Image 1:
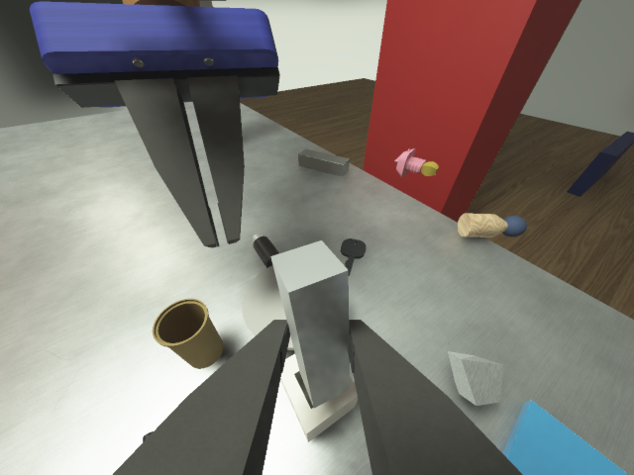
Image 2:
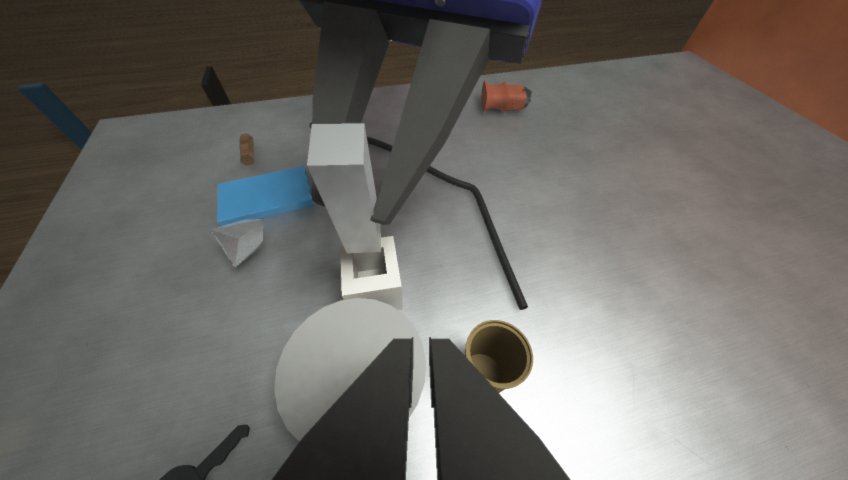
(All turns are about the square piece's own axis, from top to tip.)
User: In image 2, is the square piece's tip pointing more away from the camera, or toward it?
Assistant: Away

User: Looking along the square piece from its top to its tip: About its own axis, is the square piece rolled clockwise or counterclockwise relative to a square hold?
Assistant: Counterclockwise
